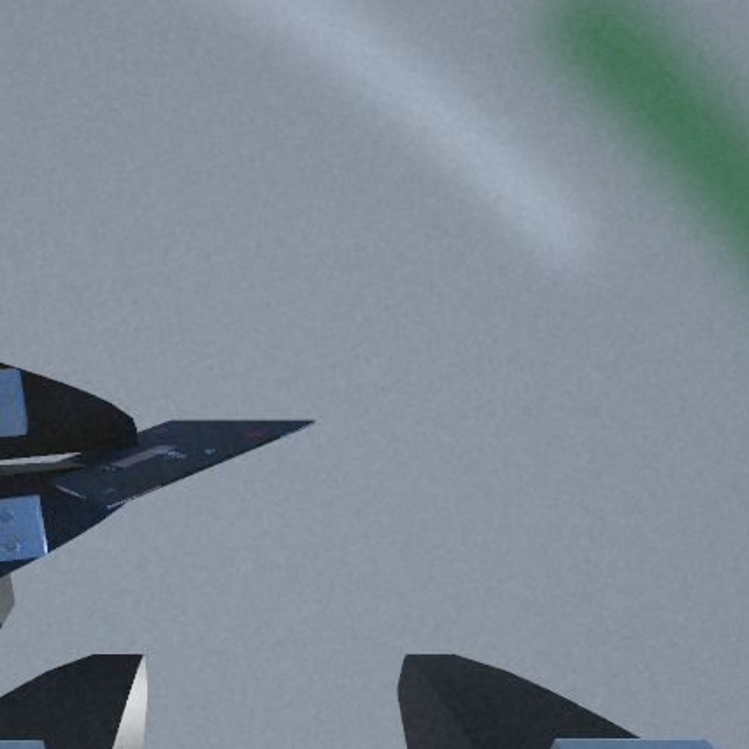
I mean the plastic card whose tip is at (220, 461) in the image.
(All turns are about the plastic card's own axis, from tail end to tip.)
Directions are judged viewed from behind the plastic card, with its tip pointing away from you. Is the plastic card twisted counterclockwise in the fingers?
no
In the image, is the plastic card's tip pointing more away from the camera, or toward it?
toward
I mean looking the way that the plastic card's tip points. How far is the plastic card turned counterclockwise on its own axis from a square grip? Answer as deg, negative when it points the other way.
-14
